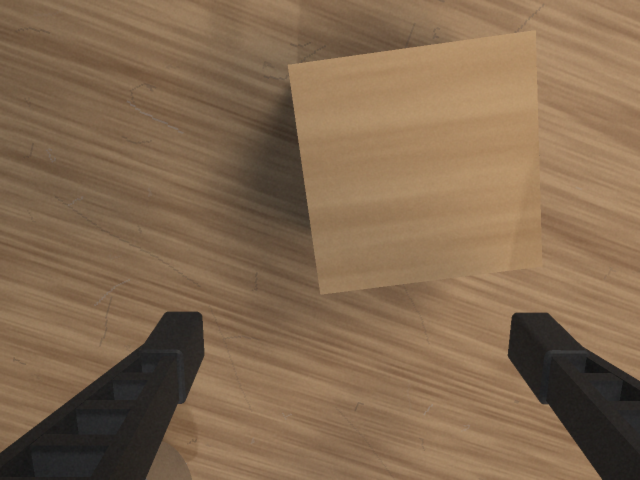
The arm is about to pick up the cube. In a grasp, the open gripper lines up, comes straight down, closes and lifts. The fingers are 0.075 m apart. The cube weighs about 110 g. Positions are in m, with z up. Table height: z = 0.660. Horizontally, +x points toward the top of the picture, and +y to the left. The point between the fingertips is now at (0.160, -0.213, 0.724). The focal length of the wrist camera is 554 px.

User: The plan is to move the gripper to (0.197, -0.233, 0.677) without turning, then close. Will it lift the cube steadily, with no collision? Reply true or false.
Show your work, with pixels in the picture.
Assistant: Open fingertips: (289, 159) and (530, 160)
Their height above the table: 0.017 m
Way in: clear.
The fingers overlap it by 0.040 m from their tips.
Width at the pads: 0.057 m
Once gripped, the pads press on it about 5° from head-on.
Weight: about 110 g
Center of mass: (403, 156), 0.003 m horizontally from the middle of where it's gripped
The pads can hold that.
Answer: true

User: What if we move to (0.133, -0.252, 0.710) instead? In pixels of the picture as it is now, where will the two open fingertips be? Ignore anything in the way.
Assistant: (355, 402) and (620, 402)

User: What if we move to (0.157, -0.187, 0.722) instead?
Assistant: (100, 343) and (400, 344)

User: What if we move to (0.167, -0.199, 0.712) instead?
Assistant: (158, 290) and (443, 291)

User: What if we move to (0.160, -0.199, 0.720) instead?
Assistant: (149, 327) and (446, 328)

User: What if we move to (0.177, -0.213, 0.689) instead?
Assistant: (223, 231) and (475, 231)

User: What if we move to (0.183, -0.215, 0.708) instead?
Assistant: (218, 226) and (503, 227)
